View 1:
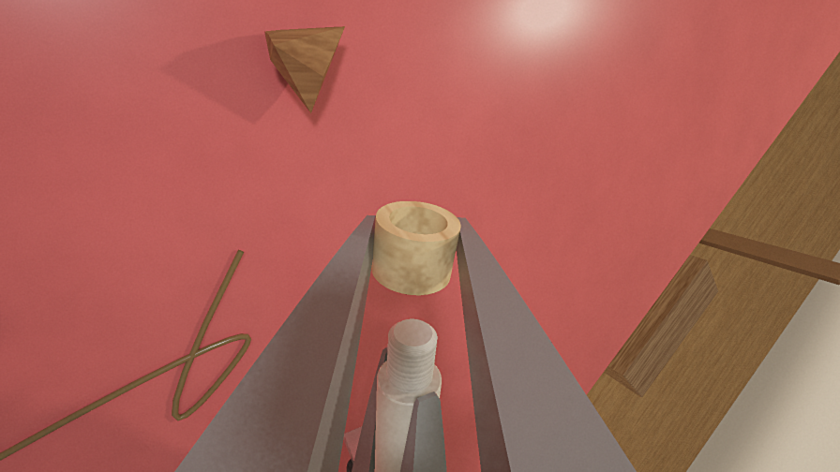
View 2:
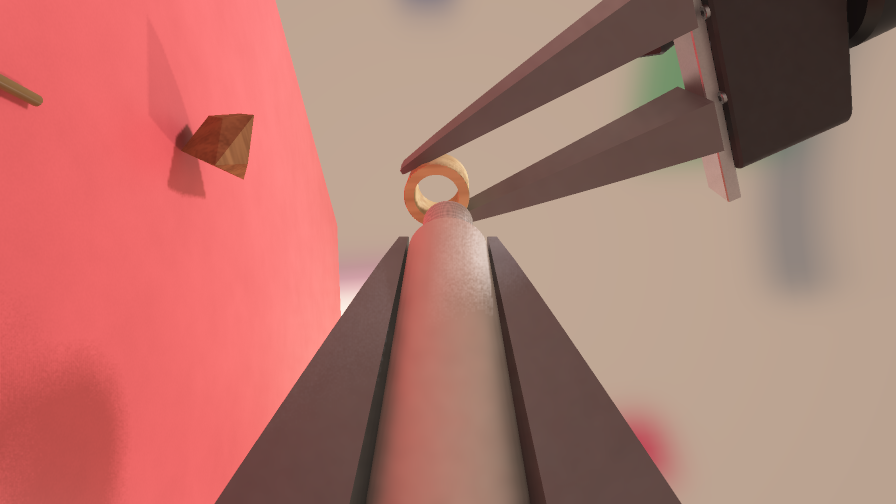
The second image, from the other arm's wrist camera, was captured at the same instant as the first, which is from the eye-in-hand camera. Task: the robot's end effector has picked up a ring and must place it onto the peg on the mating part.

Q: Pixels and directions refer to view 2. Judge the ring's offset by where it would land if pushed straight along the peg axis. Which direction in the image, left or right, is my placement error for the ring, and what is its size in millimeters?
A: Left, 5.0 mm
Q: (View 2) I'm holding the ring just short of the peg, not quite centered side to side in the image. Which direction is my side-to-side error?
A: Leftward.
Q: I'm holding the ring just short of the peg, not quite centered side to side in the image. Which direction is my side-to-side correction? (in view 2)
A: Rightward.
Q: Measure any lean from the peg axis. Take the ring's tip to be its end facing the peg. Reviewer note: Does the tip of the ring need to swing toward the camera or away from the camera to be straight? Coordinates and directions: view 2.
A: The tip needs to swing 3° away from the camera.
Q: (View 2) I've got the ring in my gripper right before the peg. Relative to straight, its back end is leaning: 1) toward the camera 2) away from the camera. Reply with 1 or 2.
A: 2
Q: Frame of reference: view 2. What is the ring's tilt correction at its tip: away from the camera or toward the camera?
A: The tip needs 3° away from the camera.
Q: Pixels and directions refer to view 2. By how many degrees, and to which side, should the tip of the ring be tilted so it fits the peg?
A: 2° to the right
